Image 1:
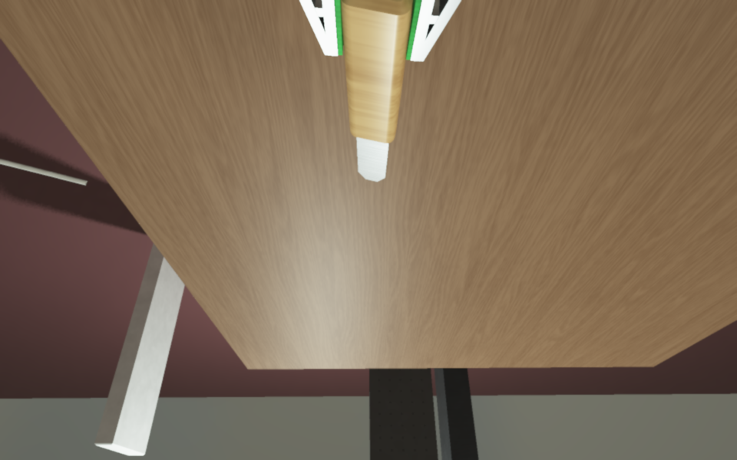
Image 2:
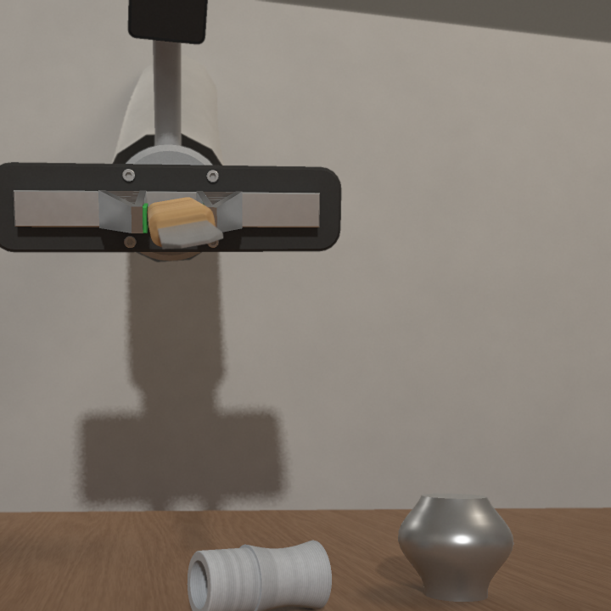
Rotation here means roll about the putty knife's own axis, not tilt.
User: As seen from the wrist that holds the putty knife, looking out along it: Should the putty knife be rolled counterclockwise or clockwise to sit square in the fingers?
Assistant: Counterclockwise
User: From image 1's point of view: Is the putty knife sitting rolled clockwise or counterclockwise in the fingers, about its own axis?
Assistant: Clockwise
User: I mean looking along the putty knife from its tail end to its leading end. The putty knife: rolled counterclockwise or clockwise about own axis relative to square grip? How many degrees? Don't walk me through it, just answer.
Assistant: 10.0° clockwise
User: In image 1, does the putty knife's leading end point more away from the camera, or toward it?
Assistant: Away
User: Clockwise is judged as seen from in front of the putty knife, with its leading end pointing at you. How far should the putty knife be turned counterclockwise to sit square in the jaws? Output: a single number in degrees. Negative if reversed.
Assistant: -10.0
